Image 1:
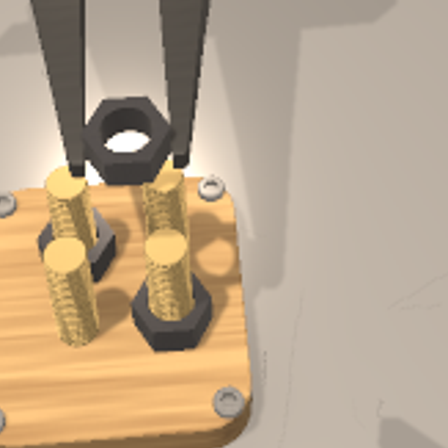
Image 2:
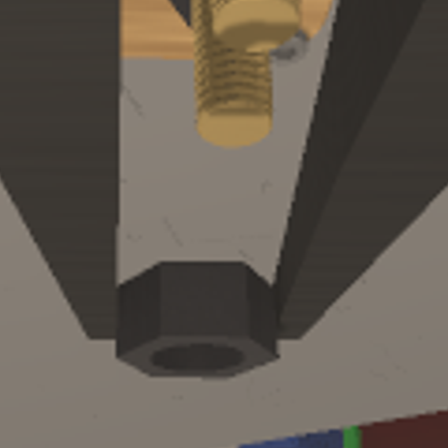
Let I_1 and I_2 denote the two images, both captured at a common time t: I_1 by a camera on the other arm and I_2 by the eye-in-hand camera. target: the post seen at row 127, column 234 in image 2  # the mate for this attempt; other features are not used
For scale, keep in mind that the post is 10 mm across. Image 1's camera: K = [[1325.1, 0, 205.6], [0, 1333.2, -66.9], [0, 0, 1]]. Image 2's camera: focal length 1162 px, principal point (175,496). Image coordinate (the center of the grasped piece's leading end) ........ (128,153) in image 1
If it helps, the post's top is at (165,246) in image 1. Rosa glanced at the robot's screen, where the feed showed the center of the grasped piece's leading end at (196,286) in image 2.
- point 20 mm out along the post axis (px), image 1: (160,188)

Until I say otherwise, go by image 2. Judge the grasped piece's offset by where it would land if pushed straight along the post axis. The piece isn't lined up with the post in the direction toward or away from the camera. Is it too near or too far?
Too near
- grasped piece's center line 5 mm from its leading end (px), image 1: (127,139)
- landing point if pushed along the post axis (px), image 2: (191,97)
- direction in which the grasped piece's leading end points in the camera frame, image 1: [0.03, 0.69, 0.73]
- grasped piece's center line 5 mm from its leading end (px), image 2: (197,328)
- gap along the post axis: 24.5 mm
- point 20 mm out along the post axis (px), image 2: (240,274)

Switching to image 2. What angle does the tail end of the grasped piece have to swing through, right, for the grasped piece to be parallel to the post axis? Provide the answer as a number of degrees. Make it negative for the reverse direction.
0
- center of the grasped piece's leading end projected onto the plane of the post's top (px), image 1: (137,225)

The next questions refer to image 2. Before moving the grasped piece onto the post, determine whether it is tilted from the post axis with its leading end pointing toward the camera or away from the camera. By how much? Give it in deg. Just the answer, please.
toward, 5°

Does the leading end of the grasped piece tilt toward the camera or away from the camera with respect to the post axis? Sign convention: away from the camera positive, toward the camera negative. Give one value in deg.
-5

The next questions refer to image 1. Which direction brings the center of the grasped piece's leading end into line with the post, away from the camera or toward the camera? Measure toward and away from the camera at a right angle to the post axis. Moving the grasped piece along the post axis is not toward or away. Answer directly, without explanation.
toward

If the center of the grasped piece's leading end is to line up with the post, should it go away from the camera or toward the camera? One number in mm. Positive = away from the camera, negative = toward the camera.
-6.4
